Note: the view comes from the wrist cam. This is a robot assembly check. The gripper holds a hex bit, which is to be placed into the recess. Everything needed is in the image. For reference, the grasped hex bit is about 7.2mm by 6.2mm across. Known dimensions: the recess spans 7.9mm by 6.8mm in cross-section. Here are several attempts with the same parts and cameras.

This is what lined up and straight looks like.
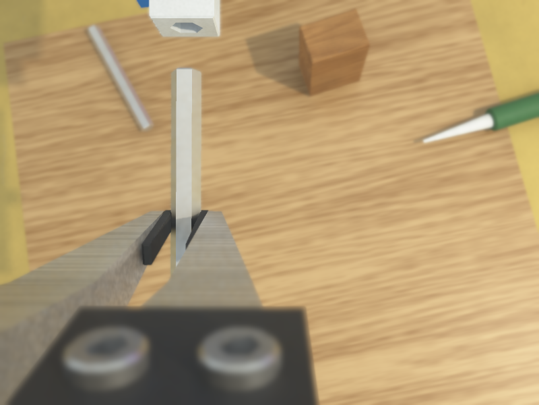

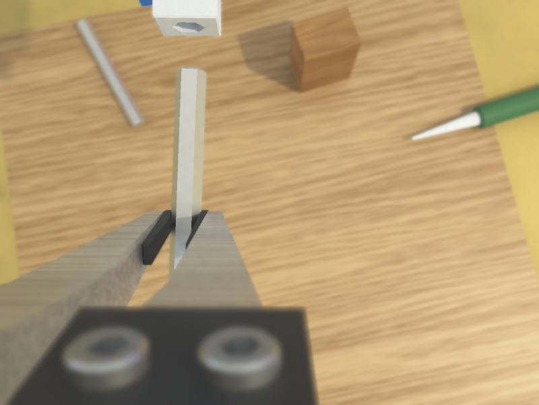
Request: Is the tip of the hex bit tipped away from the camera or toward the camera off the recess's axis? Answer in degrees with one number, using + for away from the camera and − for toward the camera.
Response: -1

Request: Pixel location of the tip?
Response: (191, 70)

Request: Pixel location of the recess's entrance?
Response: (188, 27)

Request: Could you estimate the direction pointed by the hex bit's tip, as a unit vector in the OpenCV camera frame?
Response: [0.04, -1.00, -0.01]

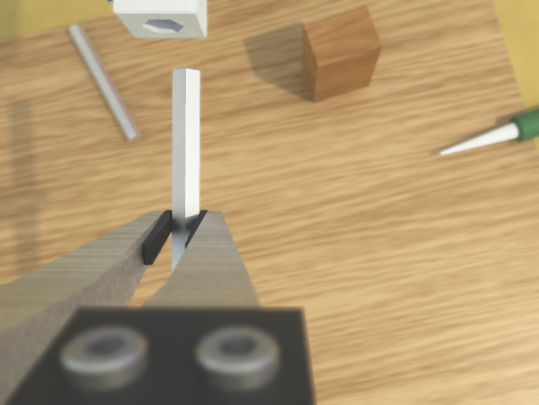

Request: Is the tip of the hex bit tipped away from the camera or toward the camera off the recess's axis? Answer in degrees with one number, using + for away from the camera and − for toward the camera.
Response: -1

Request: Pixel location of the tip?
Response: (186, 70)

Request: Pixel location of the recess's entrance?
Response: (163, 26)

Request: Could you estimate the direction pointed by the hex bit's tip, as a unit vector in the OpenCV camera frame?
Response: [0.00, -1.00, 0.01]

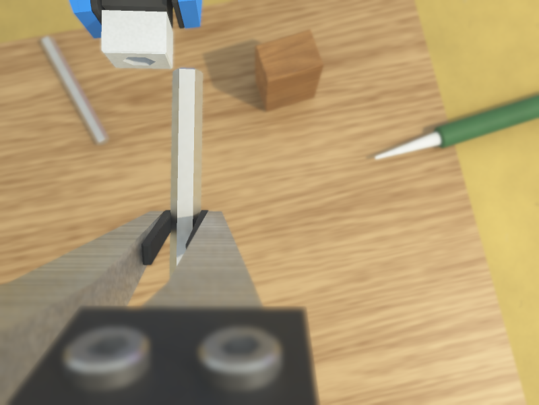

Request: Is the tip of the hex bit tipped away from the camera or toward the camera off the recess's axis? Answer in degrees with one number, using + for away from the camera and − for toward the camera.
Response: 0

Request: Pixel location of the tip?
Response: (187, 70)

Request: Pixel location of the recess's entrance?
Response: (139, 61)

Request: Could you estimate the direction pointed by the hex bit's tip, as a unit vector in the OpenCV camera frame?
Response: [0.01, -1.00, 0.01]

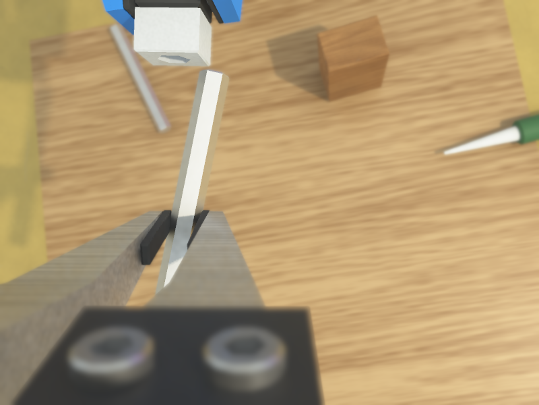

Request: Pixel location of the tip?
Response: (215, 73)

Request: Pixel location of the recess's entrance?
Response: (173, 59)

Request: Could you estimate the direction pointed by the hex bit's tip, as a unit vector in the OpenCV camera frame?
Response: [0.20, -0.98, -0.01]

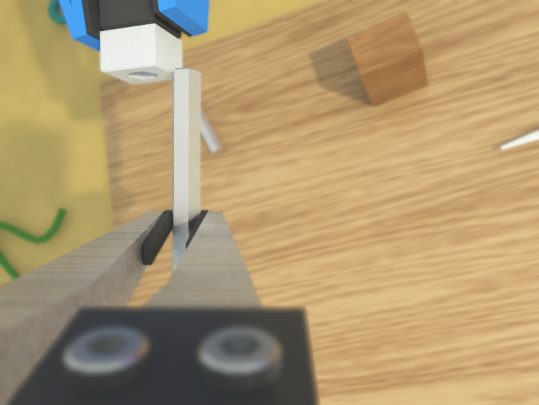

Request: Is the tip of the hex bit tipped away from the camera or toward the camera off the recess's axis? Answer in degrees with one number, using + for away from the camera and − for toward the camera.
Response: -1

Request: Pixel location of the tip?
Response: (186, 70)

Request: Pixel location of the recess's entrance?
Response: (143, 75)

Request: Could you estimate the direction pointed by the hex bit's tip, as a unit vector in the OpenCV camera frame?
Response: [0.00, -1.00, 0.02]

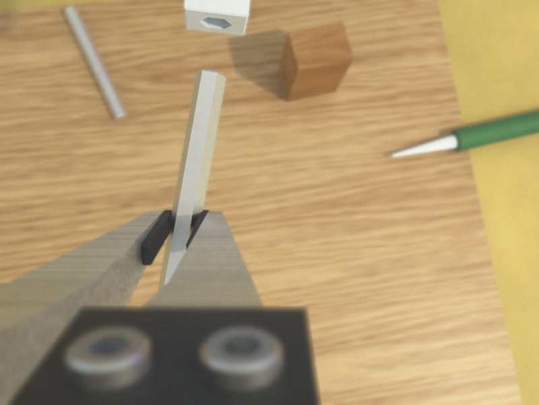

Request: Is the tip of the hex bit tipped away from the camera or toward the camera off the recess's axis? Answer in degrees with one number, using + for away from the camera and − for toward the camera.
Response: 0

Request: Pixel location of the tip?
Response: (211, 73)

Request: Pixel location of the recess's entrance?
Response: (215, 23)

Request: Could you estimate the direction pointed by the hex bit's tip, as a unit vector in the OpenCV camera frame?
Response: [0.17, -0.98, 0.04]

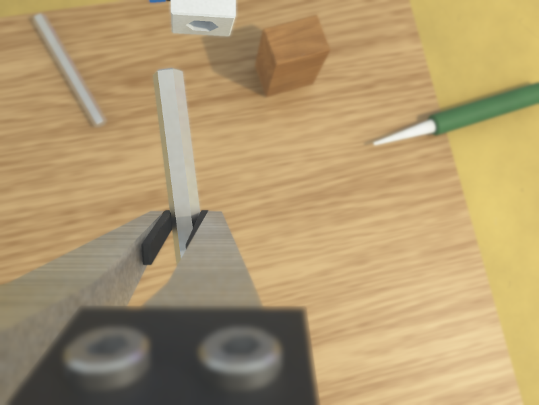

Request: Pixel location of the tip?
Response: (167, 71)

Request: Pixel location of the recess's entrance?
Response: (202, 26)

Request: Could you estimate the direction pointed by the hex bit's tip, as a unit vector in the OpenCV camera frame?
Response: [-0.12, -0.99, 0.00]
